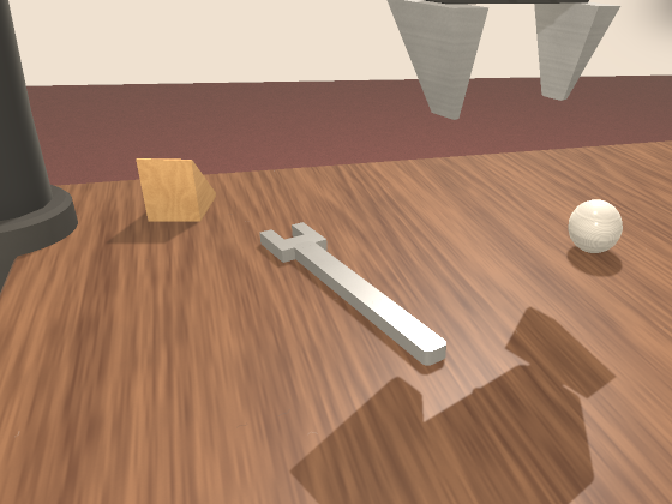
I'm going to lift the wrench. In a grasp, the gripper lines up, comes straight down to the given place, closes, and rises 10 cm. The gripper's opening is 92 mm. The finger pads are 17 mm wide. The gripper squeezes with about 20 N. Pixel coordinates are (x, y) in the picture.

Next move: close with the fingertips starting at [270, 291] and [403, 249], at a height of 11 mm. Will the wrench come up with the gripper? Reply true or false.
false
